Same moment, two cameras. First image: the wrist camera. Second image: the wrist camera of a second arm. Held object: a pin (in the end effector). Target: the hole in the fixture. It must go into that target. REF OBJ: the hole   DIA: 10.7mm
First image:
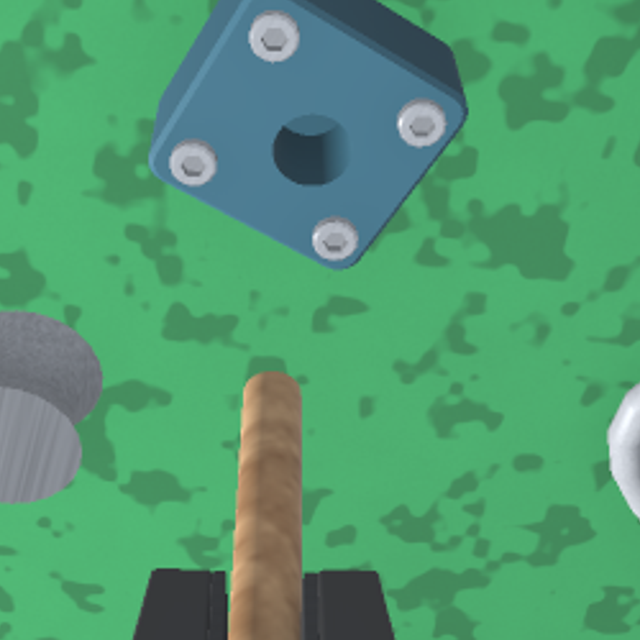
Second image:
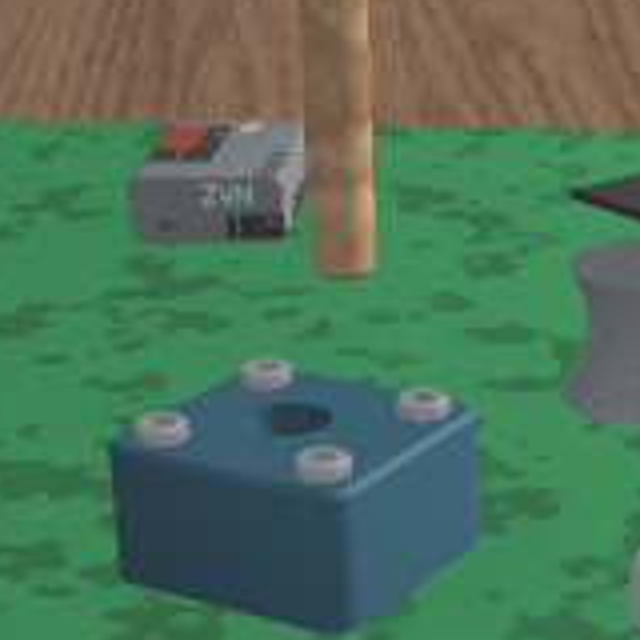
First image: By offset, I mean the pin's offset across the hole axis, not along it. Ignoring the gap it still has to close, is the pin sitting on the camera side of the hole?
No
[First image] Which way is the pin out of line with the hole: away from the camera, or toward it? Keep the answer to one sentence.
It is out of line away from the camera.
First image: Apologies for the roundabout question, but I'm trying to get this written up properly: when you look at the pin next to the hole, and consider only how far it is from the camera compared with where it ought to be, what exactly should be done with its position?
Move it closer to the camera
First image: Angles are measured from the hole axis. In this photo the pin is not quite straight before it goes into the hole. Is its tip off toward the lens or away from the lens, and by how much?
Away from the lens, 2°
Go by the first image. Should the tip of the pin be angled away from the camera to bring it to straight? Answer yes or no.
no
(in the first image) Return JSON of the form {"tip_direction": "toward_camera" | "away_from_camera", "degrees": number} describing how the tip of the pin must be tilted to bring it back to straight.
{"tip_direction": "toward_camera", "degrees": 2}
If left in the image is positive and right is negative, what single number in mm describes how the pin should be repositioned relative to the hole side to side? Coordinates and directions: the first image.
-5.9 mm
